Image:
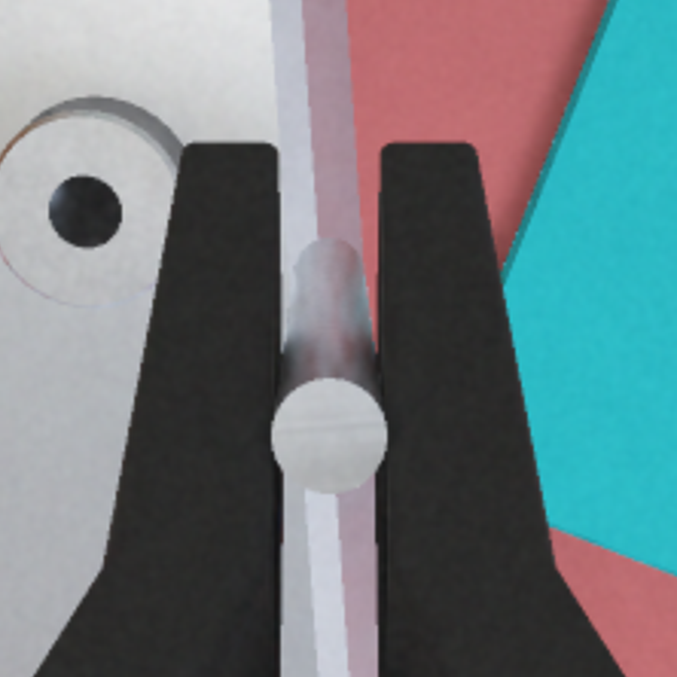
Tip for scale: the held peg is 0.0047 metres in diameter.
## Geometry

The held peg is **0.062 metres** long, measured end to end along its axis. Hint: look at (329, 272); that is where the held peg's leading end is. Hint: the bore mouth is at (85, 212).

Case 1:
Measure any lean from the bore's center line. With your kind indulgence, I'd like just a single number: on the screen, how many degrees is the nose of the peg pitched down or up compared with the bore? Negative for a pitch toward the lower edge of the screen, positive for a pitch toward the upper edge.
-11°
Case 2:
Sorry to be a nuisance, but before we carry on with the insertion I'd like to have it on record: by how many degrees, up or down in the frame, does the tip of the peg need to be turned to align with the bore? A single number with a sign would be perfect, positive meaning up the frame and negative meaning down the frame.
+11°
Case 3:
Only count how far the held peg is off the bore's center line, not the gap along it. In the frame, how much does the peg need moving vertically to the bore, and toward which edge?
2.3 mm, toward the top edge
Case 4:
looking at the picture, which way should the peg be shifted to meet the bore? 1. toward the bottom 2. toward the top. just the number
2
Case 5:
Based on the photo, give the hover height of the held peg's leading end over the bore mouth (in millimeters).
4.5 mm
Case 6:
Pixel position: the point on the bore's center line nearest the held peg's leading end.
(70, 229)
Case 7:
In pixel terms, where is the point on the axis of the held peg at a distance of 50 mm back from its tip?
(329, 390)
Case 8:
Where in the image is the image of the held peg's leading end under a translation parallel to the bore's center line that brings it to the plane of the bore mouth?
(337, 253)
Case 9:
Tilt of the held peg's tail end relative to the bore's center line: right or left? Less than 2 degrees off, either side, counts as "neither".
right
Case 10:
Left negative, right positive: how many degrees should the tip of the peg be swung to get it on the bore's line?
7°
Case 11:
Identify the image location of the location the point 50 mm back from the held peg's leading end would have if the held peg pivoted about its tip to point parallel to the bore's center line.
(192, 591)
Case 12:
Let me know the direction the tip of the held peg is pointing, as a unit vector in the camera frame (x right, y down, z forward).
[0.00, 0.00, 1.00]
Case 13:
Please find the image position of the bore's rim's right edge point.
(122, 213)
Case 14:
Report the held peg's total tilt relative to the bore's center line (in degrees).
13 degrees
